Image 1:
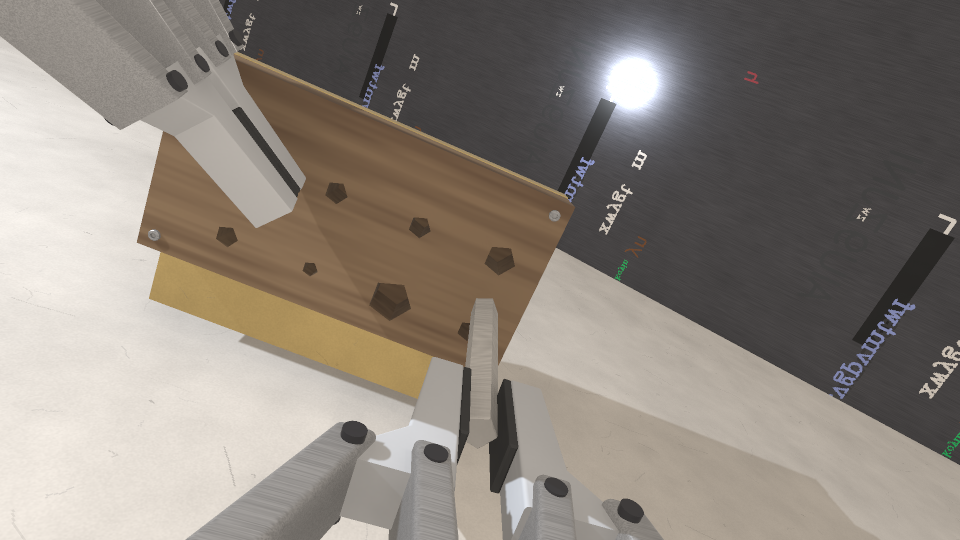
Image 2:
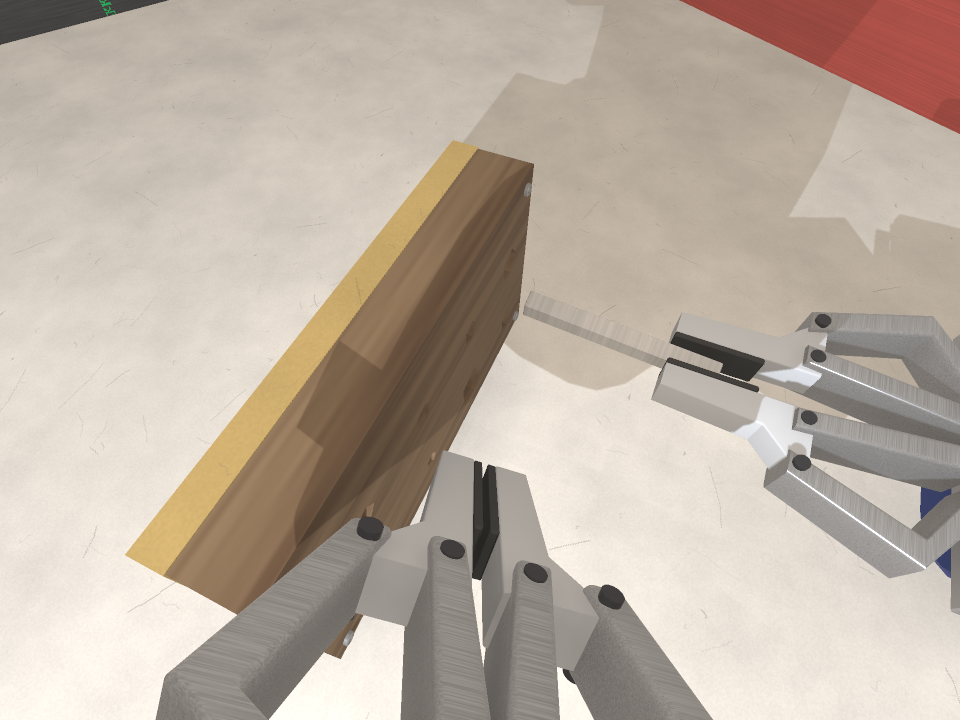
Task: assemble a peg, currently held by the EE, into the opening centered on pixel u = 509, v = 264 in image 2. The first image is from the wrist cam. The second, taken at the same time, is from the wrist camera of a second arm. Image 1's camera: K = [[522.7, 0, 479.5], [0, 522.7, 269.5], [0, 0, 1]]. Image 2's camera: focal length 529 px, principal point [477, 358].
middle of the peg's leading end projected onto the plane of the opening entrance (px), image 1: [484, 300]
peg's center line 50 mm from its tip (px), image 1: [480, 387]
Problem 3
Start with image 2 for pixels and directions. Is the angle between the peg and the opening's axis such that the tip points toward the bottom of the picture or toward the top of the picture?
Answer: up
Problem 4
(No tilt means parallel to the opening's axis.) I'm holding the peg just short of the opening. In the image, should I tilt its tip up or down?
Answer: Down
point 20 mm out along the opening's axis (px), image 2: [566, 282]
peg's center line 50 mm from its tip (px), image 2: [663, 353]
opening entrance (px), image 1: [500, 260]
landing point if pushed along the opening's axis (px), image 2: [508, 294]
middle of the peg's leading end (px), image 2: [527, 301]
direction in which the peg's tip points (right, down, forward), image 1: [0.03, -0.35, 0.93]
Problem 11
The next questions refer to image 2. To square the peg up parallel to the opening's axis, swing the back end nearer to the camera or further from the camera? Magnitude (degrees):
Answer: nearer, 2.8°
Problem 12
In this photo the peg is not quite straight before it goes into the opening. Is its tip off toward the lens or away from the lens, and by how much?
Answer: Toward the lens, 2.8°
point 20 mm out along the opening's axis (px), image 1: [502, 277]
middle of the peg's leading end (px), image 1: [484, 308]
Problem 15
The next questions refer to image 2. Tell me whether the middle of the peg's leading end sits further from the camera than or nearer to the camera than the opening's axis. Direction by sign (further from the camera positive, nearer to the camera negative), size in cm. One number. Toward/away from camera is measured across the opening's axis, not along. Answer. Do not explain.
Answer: 1.32
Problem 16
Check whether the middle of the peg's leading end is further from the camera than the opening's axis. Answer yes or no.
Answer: yes
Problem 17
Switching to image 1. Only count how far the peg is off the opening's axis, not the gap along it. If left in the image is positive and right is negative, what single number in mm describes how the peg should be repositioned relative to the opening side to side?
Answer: -6.6 mm
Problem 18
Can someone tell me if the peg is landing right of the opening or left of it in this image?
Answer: It's landing left of it.
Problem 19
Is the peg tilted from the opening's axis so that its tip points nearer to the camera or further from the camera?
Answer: nearer
